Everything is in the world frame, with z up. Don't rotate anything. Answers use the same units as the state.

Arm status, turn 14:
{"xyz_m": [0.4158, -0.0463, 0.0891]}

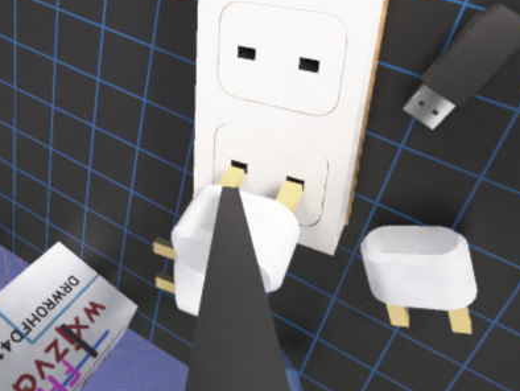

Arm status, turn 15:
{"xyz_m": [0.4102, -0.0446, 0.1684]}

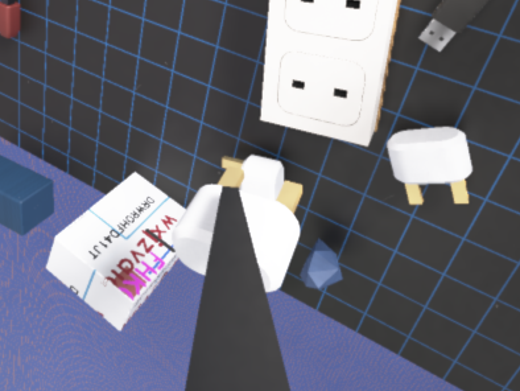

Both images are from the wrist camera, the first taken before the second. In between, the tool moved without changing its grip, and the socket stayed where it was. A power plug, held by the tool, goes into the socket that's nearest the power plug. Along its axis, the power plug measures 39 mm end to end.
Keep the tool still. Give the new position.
[0.4102, -0.0446, 0.1684]
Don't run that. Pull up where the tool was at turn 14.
[0.4158, -0.0463, 0.0891]
